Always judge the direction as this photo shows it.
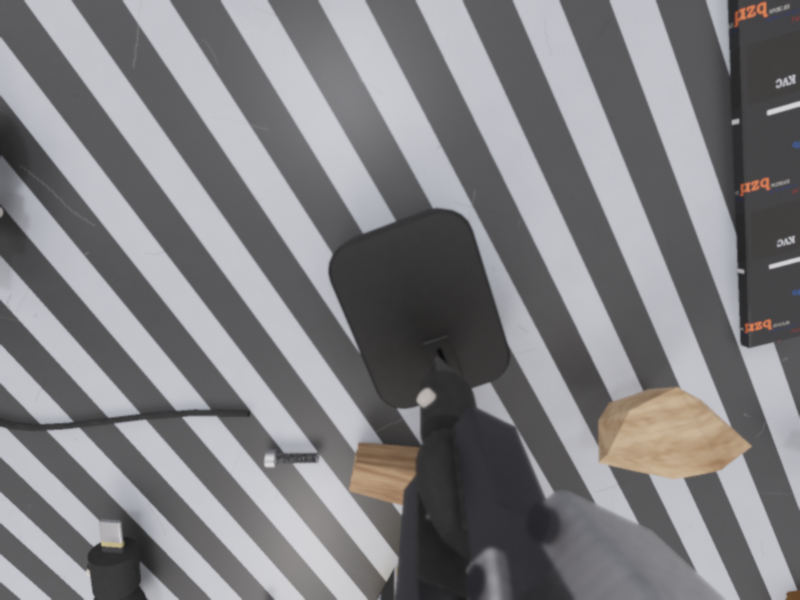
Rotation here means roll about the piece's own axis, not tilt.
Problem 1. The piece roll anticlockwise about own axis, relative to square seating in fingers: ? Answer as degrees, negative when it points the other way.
-18

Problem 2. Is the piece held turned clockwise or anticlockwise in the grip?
clockwise
